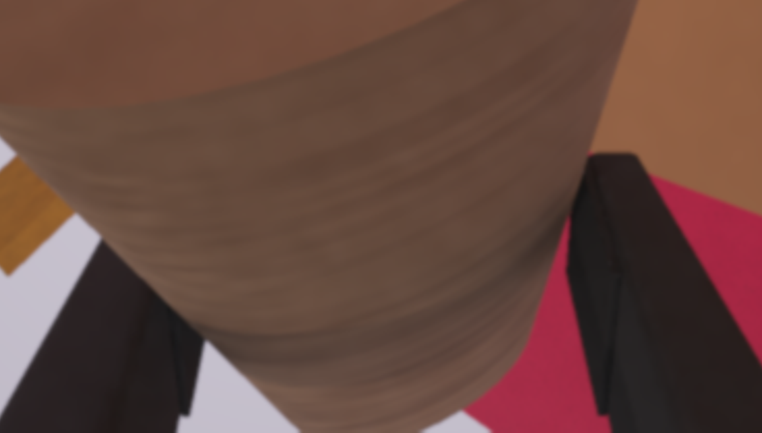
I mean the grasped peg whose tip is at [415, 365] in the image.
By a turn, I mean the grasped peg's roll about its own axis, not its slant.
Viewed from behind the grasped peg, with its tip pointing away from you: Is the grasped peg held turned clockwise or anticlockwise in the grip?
anticlockwise
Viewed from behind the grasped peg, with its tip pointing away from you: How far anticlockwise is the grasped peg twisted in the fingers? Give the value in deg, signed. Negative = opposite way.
25
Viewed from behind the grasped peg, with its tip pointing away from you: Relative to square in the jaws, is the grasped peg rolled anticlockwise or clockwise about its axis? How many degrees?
anticlockwise, 25°
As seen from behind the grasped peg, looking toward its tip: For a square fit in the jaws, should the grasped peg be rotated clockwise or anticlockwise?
clockwise
